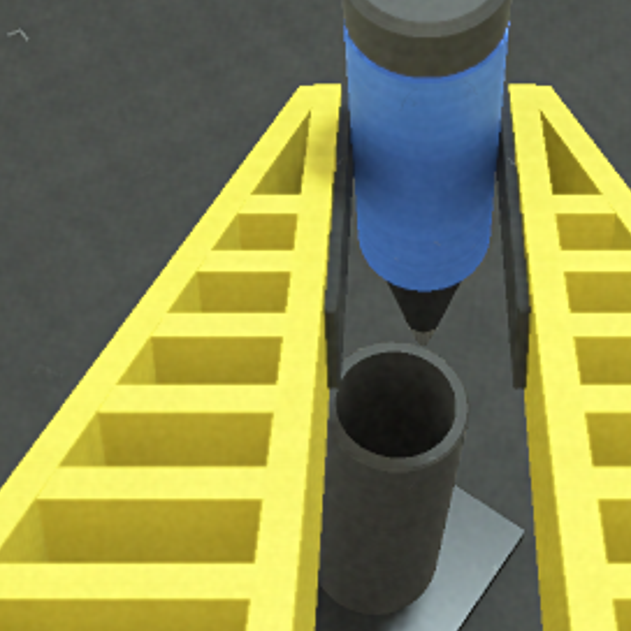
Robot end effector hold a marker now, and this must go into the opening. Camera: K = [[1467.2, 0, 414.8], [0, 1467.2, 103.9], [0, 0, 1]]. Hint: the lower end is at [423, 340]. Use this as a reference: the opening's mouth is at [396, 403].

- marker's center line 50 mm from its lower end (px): [424, 161]
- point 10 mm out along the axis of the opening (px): [401, 366]
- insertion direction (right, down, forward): [-0.09, 0.67, 0.74]
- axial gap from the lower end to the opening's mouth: 5.7 mm
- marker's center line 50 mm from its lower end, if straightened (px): [460, 110]
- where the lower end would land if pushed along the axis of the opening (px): [419, 362]

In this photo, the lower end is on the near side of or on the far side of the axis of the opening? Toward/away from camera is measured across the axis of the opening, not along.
far side

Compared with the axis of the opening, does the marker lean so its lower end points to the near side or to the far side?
far side

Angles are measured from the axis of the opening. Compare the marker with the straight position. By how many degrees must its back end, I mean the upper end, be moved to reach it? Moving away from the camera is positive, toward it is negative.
+9°

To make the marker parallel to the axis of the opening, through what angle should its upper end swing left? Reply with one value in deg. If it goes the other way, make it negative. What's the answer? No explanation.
-4

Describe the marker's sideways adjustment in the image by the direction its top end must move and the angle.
Right, 4°
